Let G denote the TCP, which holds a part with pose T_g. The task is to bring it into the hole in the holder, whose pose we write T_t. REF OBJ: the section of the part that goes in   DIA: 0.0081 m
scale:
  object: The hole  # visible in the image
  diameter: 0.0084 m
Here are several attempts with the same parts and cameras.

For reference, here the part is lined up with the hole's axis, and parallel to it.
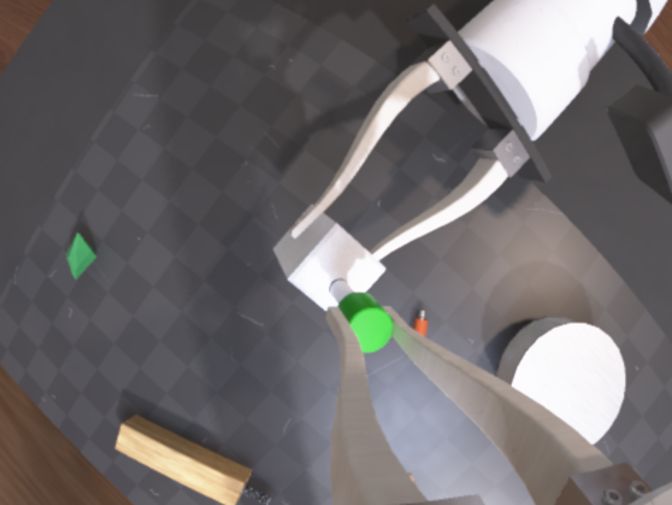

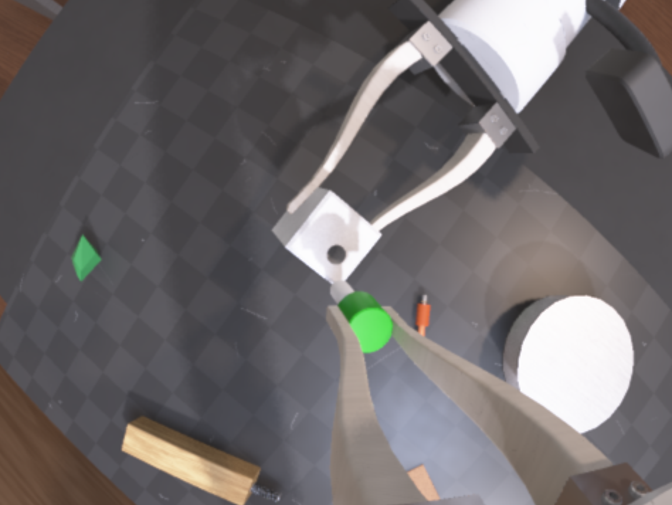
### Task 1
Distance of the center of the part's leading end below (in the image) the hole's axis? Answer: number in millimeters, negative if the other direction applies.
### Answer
12.5
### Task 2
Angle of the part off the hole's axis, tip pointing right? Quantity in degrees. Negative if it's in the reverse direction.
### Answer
0
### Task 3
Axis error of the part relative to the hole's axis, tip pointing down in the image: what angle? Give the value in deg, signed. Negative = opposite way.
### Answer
-4
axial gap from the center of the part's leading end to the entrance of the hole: 8.4 mm

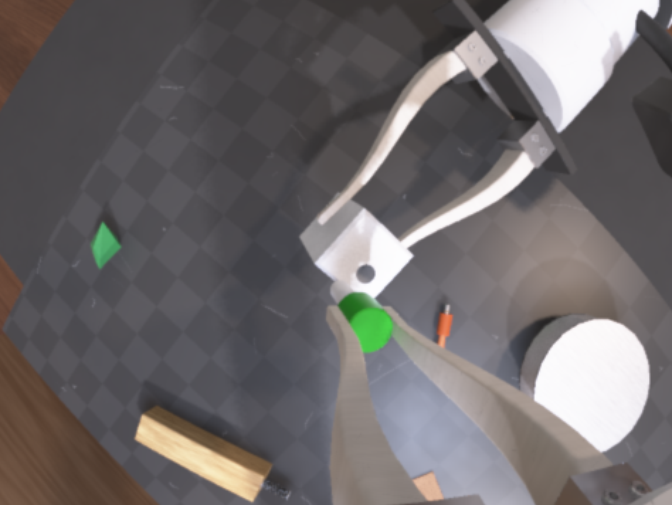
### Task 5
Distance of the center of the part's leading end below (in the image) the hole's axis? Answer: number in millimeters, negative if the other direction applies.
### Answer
6.7
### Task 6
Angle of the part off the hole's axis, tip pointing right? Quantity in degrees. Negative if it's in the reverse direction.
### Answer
-3
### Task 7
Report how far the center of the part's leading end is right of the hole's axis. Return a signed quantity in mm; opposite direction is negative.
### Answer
-10.4
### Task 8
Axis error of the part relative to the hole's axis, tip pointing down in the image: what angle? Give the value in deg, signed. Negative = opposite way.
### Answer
0
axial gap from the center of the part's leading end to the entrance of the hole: 0.4 mm

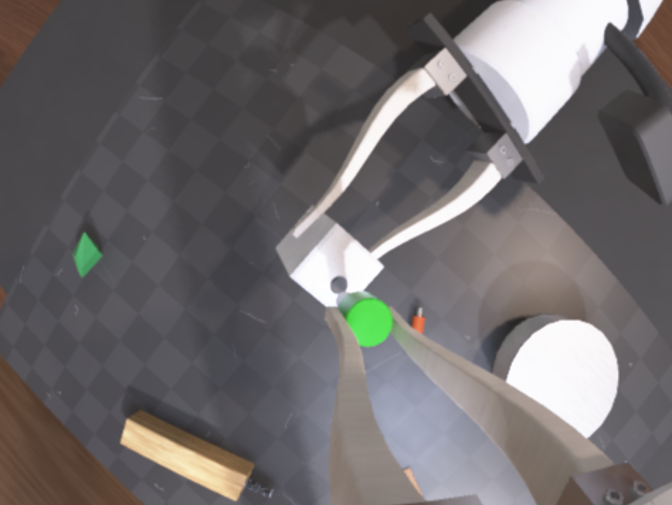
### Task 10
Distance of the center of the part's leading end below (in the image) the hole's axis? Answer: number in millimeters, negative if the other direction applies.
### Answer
3.0
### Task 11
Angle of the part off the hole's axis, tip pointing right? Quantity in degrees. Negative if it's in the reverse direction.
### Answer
5
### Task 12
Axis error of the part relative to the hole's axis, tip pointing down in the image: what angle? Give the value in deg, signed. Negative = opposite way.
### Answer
11
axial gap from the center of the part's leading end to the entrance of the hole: 11.2 mm

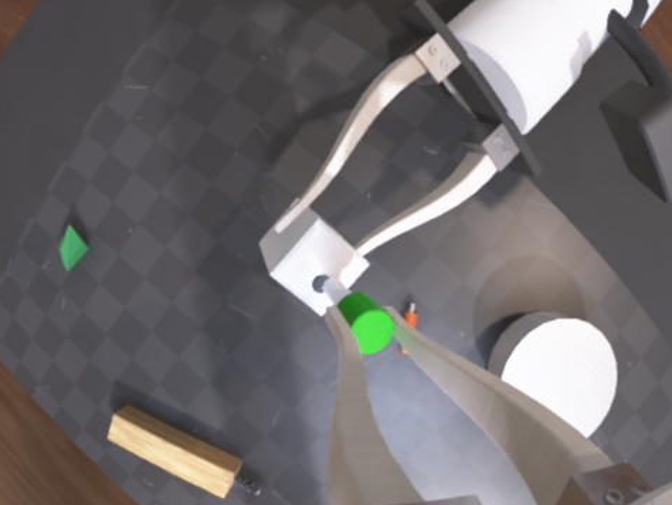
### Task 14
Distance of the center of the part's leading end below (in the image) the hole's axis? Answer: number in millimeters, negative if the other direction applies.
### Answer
0.0
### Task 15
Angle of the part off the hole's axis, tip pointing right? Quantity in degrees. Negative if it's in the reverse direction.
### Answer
-6
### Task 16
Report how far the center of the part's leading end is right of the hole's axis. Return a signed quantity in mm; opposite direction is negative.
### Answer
3.7
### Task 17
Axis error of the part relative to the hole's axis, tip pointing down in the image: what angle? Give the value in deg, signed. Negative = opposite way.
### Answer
-1
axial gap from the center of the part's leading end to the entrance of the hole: 3.2 mm

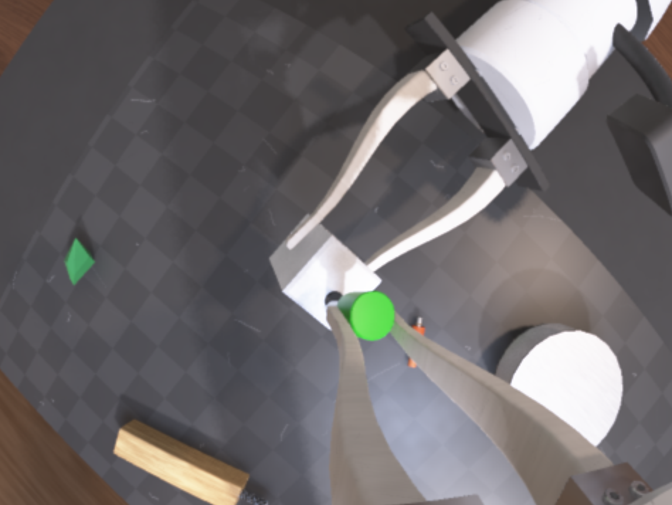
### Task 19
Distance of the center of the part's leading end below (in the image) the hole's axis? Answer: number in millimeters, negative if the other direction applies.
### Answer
3.8
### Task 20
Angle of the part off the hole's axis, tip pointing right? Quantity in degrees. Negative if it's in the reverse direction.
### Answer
-4
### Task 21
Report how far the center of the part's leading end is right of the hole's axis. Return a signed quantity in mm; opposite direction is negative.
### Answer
0.0
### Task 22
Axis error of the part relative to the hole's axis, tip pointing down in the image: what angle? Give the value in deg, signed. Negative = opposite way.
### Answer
20
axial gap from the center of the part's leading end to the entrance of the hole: 2.1 mm

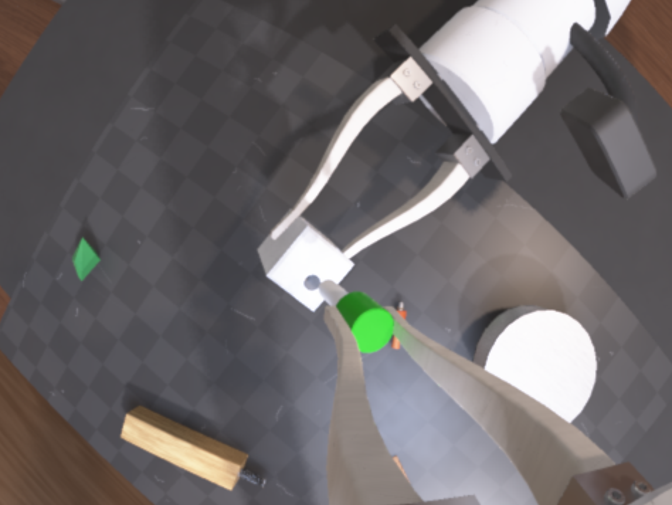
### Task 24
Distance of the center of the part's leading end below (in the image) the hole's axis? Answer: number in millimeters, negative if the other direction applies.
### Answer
-7.3
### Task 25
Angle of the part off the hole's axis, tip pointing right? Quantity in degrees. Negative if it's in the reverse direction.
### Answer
-9
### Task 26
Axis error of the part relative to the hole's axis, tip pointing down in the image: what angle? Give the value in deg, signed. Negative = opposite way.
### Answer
-1
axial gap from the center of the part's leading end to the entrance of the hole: 29.1 mm

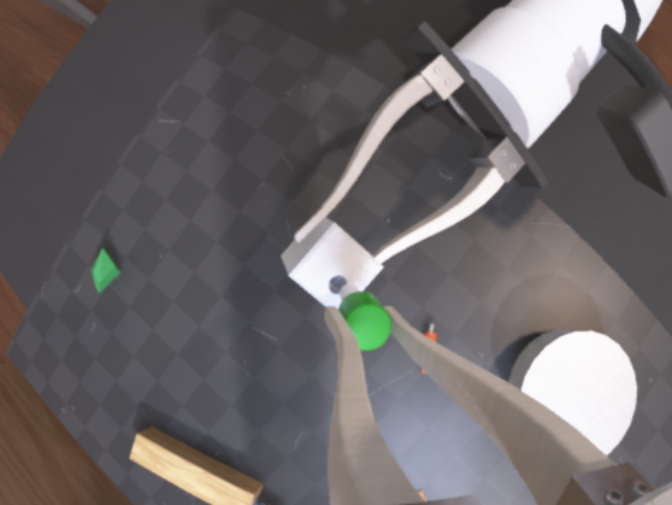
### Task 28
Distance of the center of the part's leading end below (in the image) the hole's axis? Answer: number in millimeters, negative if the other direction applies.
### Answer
0.9
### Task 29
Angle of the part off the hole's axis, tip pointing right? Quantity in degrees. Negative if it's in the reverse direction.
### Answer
3
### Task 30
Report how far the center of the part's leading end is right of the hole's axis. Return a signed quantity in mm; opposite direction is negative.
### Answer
2.7
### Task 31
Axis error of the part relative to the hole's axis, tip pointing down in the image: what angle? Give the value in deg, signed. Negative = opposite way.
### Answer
-2
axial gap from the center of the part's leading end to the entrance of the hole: 11.0 mm
